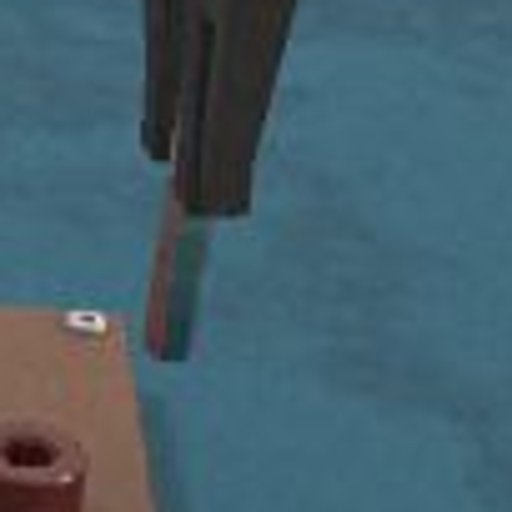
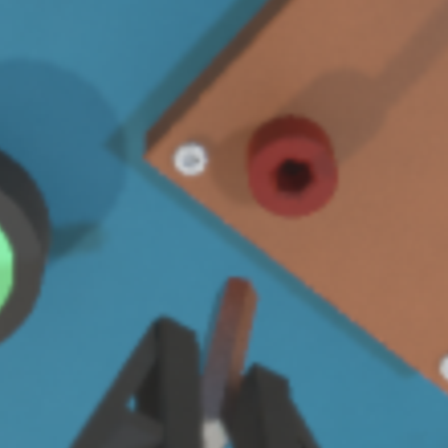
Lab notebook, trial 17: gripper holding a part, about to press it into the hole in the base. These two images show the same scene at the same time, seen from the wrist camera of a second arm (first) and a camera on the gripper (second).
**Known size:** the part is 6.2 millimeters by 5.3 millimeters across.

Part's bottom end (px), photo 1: (167, 349)
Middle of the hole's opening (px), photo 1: (27, 450)
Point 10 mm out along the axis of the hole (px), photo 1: (35, 374)
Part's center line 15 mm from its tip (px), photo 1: (184, 244)
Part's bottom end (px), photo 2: (237, 293)
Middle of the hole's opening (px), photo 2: (293, 178)
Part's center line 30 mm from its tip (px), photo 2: (213, 395)
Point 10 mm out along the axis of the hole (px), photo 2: (298, 209)
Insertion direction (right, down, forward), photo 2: [0.01, -0.29, 0.96]
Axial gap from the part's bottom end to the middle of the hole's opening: 13.9 mm
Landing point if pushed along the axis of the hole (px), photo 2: (234, 245)
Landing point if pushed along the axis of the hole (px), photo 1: (154, 455)
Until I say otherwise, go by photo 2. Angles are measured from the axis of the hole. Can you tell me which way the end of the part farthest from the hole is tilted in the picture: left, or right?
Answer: Left
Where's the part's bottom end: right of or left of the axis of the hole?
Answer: Left
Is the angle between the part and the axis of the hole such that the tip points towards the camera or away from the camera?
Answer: Away
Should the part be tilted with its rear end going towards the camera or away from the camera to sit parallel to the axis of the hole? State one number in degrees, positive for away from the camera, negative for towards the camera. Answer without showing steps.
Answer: 8
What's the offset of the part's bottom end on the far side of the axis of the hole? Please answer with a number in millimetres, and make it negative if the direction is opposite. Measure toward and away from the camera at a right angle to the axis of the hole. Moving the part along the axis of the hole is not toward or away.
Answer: 10.8
